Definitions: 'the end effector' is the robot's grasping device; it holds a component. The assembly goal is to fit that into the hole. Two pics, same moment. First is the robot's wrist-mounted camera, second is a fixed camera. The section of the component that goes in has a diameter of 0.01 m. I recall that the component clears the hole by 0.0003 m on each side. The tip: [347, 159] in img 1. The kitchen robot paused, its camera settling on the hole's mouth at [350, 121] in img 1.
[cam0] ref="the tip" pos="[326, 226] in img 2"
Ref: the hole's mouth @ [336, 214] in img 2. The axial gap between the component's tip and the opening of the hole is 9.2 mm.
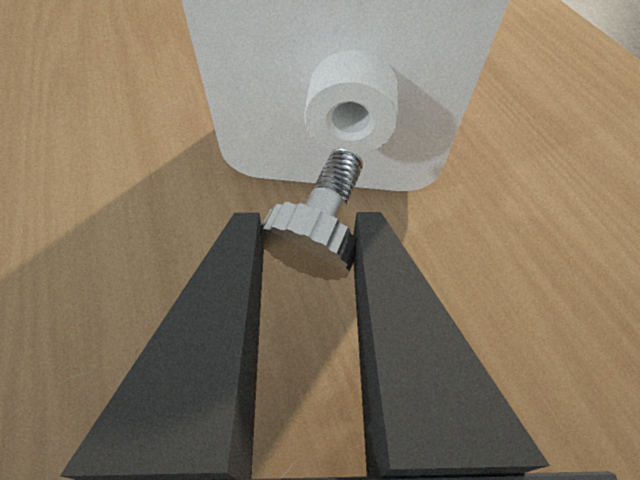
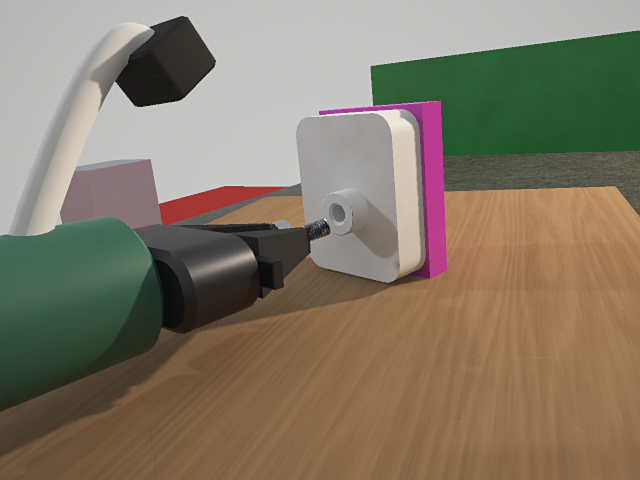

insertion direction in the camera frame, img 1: [0.11, -0.83, 0.54]
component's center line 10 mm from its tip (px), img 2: [311, 232]
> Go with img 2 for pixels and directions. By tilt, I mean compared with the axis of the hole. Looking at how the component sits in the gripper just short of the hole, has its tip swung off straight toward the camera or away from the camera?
Its tip has swung 17° toward the camera.
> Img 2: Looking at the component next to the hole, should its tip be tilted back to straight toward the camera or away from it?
Its tip should be tilted back away from the camera.
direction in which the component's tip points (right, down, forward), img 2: [0.87, -0.31, 0.39]
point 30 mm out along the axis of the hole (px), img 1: [341, 208]
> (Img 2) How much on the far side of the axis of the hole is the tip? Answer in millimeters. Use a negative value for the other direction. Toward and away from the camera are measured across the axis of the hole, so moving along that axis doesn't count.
+1
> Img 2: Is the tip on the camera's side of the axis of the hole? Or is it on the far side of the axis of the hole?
far side
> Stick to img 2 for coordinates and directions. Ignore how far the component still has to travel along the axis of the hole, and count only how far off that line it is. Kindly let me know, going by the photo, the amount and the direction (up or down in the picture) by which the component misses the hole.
Down, 5 mm
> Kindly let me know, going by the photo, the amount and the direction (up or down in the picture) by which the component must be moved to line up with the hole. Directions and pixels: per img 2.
Up, 5 mm
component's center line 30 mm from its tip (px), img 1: [303, 252]
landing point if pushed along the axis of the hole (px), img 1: [349, 136]
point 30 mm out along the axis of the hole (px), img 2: [297, 226]
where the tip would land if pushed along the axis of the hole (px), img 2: [337, 223]
